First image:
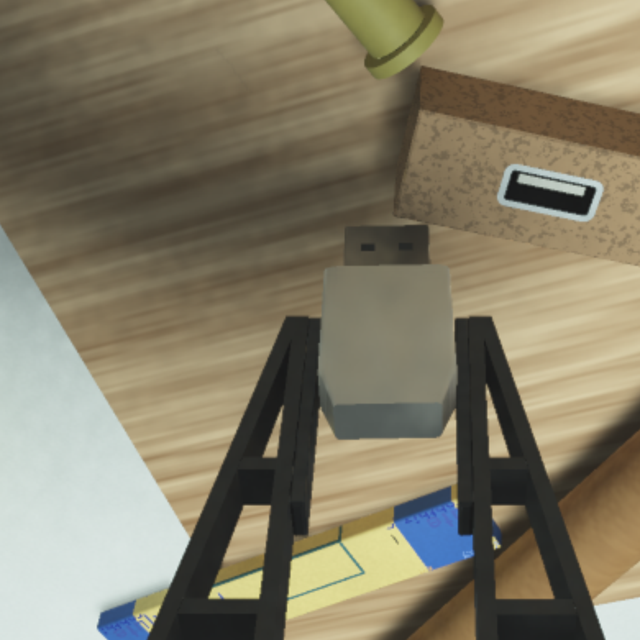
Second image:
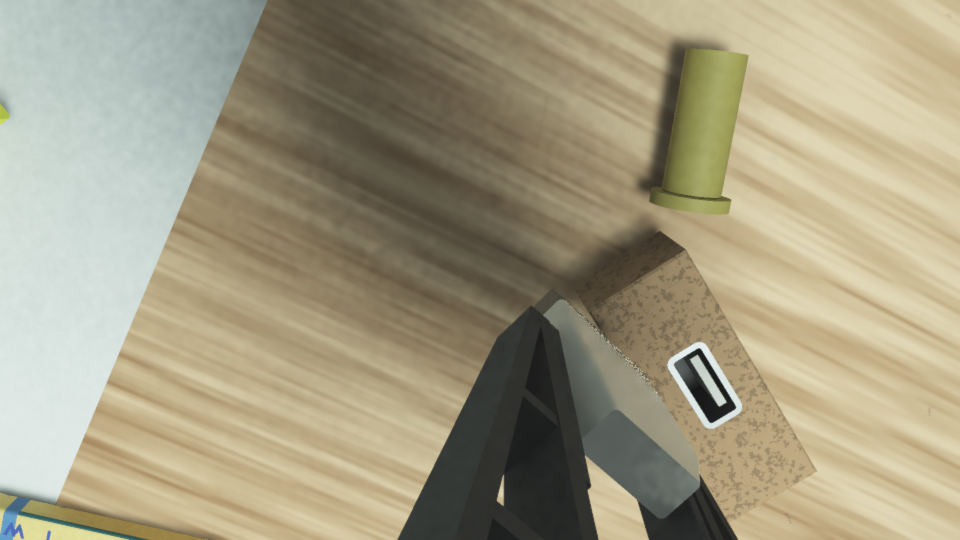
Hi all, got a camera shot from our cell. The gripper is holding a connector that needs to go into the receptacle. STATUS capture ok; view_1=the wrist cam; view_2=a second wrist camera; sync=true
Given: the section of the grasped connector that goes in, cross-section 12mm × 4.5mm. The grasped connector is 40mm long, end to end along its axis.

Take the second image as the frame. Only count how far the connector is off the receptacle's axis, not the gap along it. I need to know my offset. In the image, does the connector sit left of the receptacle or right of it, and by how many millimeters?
Left of it, 21.7 mm
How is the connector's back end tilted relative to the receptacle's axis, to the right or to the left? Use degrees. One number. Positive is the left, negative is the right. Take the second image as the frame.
-0.7
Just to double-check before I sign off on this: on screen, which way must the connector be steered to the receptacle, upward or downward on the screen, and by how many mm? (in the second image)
Downward, 10.8 mm
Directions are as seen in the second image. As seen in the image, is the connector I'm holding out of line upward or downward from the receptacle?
upward
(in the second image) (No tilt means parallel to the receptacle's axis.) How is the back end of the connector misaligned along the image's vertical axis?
Tilted down
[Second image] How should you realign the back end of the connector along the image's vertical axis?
Tilt it up
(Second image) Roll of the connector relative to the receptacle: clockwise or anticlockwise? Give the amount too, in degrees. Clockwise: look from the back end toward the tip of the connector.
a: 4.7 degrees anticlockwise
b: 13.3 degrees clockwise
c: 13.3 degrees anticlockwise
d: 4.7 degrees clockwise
c
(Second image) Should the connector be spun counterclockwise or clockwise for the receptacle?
Clockwise
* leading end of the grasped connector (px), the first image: [387, 237]
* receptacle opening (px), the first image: [550, 193]
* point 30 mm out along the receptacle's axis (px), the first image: [566, 318]
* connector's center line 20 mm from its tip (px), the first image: [387, 321]
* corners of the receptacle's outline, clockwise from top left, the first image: [512, 169], [597, 187], [586, 216], [502, 199]
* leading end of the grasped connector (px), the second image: [569, 323]
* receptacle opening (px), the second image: [705, 386]
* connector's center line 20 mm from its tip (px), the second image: [597, 380]
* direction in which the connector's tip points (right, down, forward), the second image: [-0.06, -0.29, 0.96]
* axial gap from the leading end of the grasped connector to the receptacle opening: 0.4 mm
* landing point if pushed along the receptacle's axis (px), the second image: [569, 322]
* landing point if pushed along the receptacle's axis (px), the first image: [387, 236]
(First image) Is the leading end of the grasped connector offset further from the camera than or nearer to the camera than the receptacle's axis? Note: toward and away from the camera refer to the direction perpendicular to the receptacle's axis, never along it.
further
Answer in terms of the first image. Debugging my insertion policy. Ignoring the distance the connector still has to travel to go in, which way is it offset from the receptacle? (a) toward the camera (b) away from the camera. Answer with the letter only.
b
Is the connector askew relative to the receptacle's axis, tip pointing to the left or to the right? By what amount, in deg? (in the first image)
2.0 degrees left
